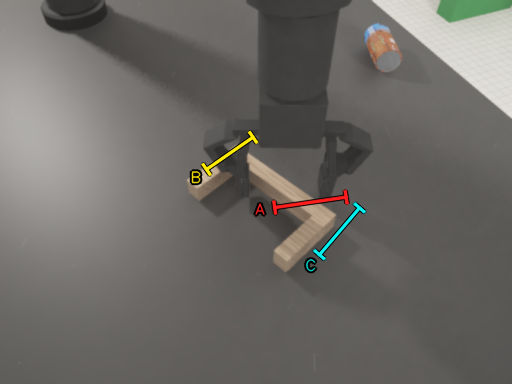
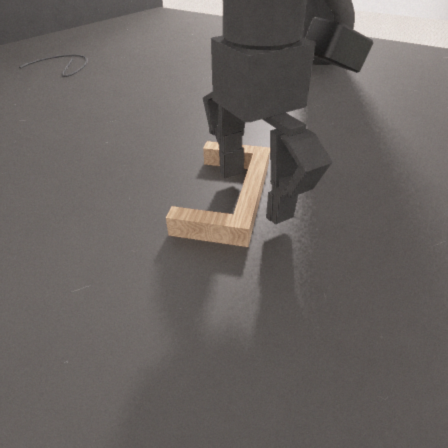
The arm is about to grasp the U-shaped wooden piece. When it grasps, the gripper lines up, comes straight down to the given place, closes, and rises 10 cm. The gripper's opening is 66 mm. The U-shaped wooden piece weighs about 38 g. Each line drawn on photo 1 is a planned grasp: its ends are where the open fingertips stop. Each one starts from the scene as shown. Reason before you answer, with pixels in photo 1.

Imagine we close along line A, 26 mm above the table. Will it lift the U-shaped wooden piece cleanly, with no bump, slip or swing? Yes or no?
Open fingertips: (274, 207) and (346, 197)
Way in: clear.
Between the pads: nothing. They close 7 mm short of it.
Answer: No

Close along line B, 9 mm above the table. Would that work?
Open fingertips: (206, 169) and (253, 137)
Way in: a finger hits the U-shaped wooden piece at (208, 171).
Answer: No
